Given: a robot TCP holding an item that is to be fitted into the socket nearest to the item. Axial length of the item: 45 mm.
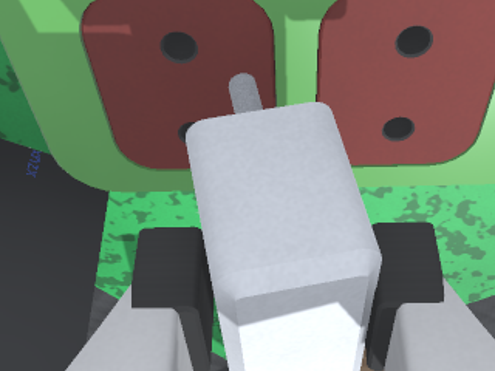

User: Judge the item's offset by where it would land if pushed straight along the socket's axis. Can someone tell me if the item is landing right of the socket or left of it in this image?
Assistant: It's landing right of it.

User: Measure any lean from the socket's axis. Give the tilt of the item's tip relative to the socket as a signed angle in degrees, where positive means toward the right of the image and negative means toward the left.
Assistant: -11°
